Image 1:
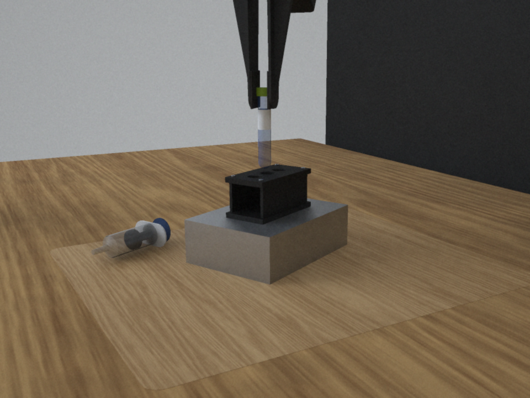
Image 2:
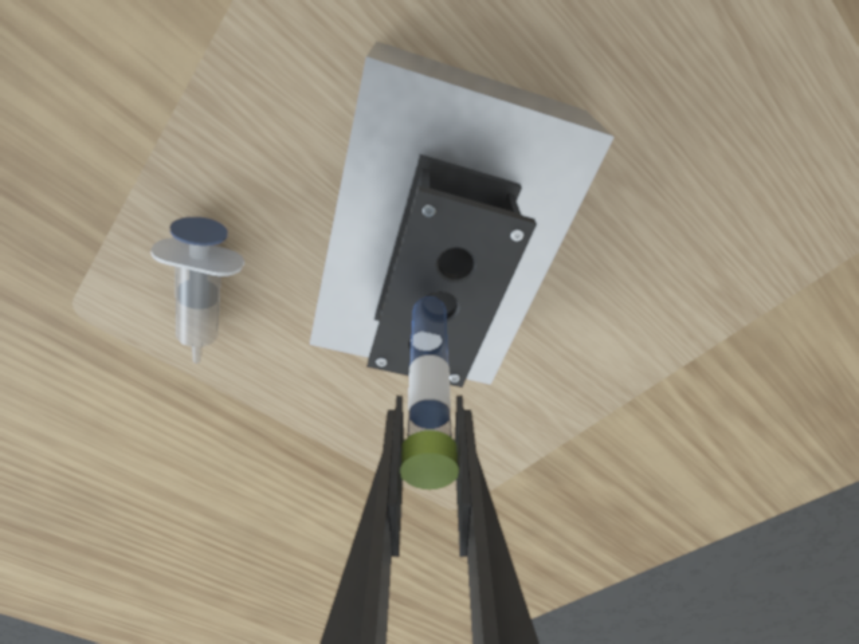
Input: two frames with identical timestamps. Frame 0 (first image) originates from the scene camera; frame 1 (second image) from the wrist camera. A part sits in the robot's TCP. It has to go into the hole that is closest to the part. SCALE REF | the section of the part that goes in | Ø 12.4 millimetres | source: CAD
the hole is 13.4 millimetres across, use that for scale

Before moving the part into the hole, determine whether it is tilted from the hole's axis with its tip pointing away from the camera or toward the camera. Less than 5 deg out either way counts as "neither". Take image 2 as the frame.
neither

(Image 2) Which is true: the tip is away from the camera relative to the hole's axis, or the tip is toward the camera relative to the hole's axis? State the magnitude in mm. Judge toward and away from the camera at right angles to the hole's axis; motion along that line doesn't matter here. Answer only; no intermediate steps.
toward, 4.2 mm

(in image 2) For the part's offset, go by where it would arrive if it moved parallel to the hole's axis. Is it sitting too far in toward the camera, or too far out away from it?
Too far in toward the camera
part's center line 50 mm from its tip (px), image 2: (429, 397)
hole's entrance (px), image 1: (267, 172)
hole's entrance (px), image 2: (440, 307)
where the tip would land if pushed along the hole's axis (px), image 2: (429, 298)
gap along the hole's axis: 3.6 mm
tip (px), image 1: (264, 168)
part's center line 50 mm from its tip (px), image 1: (264, 116)
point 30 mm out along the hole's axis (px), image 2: (442, 357)
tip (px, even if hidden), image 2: (429, 303)
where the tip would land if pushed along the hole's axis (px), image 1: (264, 171)

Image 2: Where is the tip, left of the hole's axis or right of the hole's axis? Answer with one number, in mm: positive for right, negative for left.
-4.2

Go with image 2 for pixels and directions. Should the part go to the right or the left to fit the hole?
It should go to the right.

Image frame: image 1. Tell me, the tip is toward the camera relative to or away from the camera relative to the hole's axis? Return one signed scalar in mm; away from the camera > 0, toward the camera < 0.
5.3

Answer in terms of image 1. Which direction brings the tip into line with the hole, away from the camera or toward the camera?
toward

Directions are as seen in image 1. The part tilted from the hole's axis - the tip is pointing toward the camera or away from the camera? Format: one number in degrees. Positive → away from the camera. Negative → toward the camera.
0
